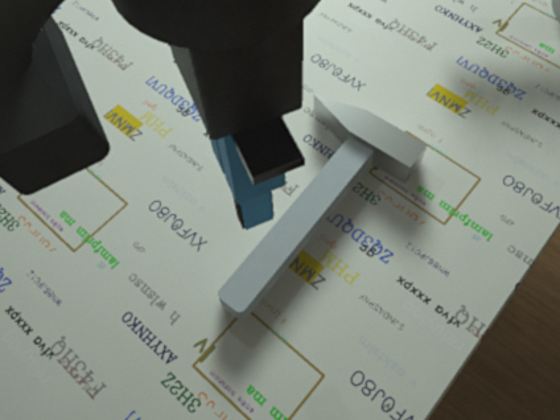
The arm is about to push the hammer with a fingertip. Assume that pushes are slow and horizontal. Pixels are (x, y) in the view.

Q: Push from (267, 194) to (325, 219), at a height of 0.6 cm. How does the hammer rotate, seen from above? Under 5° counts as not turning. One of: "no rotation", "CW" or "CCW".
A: CCW
